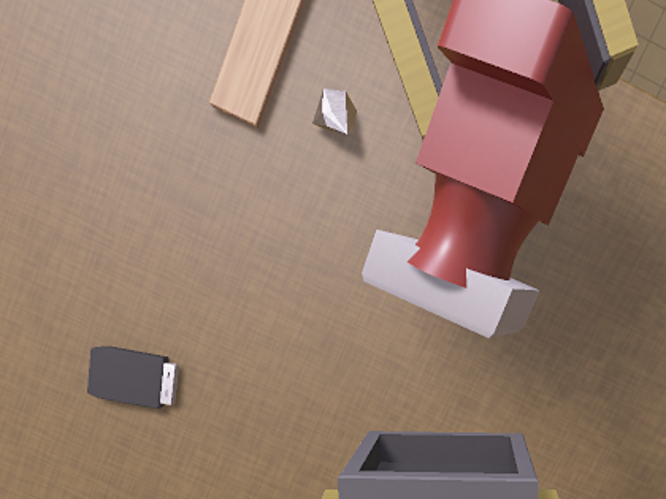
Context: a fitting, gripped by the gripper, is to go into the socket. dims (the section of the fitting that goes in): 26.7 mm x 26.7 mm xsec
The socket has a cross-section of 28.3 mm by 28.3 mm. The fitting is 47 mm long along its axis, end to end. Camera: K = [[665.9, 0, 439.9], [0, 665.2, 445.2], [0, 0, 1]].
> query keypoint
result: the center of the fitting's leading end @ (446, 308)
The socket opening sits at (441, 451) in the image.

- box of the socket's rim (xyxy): [358, 434, 518, 473]
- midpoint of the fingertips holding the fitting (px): (525, 109)
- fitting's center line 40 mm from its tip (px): (530, 95)
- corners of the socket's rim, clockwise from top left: (379, 434), (509, 436), (518, 473), (358, 471)
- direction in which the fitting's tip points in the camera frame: [-0.37, 0.88, 0.32]
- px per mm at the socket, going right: 5.1
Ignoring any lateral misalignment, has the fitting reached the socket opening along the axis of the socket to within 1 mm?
no
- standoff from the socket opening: 27.5 mm
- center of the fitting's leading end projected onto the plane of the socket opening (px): (445, 444)
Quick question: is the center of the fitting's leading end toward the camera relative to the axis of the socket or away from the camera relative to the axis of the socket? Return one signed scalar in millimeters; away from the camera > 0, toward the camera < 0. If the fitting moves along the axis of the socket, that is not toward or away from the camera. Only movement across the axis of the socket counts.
5.9
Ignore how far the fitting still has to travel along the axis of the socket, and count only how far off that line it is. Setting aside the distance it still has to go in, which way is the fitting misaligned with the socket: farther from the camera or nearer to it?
Farther
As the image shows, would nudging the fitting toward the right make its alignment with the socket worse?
Yes
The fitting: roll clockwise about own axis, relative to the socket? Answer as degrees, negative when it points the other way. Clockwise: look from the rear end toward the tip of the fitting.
16
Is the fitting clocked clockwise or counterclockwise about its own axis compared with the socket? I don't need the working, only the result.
clockwise
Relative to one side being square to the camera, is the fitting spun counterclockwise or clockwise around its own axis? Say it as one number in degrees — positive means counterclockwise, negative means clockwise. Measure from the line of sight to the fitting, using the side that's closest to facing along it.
-16
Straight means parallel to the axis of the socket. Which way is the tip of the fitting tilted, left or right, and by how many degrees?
Left, 21 degrees
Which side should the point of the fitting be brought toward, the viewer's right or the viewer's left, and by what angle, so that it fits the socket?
The viewer's right, 21°
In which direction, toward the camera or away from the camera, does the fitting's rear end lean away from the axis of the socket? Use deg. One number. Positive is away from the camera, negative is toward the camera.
-5
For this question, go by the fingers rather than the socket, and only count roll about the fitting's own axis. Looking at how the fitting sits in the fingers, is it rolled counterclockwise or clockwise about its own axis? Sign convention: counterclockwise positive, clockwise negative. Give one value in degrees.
-20
